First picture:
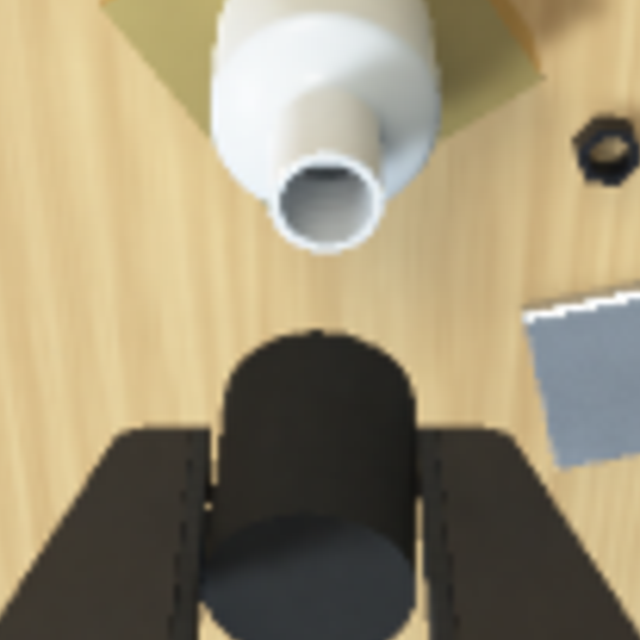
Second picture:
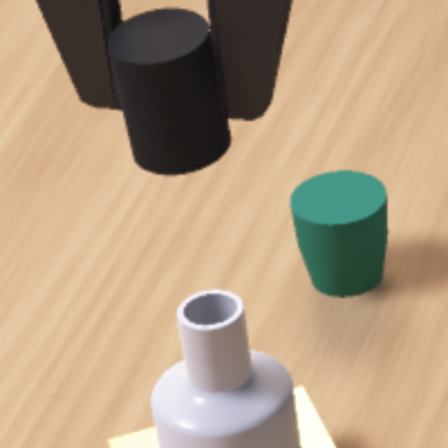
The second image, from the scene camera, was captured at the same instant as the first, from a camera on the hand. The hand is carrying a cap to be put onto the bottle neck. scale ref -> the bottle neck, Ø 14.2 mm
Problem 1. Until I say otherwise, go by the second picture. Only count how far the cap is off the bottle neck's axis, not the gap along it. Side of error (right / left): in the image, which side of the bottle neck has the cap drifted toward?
Left

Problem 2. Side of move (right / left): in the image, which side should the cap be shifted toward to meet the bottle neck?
Right

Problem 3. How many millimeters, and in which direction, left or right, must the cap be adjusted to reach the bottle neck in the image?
0.9 mm, right

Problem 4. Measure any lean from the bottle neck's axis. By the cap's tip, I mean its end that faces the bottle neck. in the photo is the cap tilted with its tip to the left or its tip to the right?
right

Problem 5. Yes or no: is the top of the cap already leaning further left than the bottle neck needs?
yes
